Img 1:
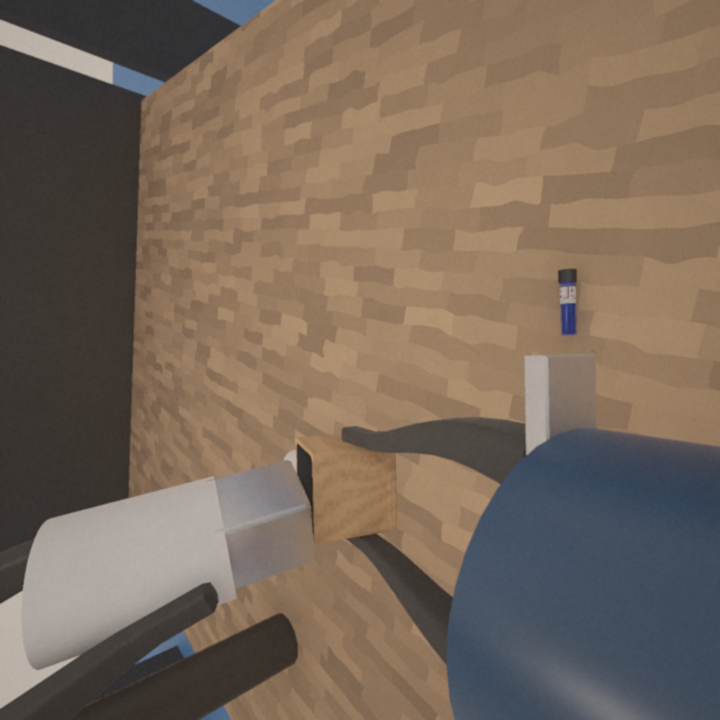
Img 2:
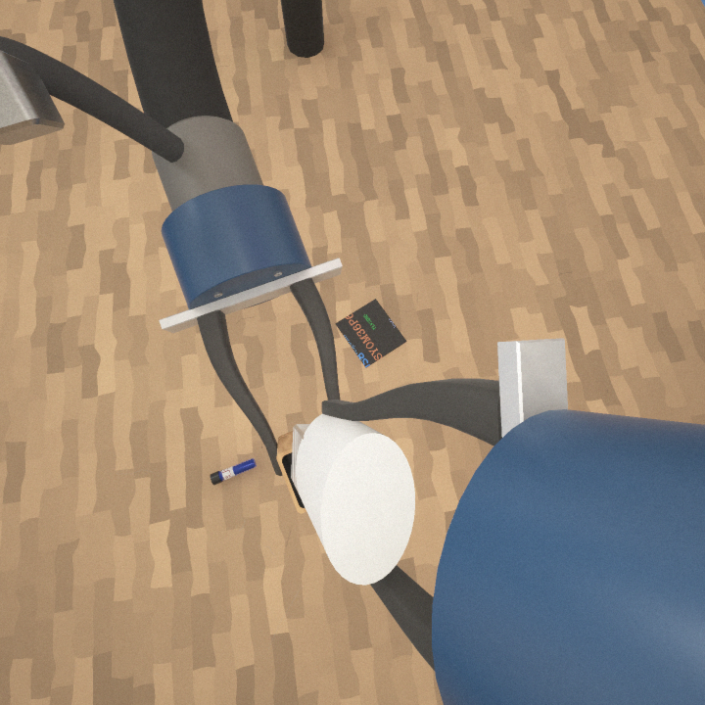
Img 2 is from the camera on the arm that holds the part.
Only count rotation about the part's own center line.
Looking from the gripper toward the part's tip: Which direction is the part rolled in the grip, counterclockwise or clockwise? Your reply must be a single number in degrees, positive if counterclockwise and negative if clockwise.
-6
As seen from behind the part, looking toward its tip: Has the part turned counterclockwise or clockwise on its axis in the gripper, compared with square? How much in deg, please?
Clockwise, 6°
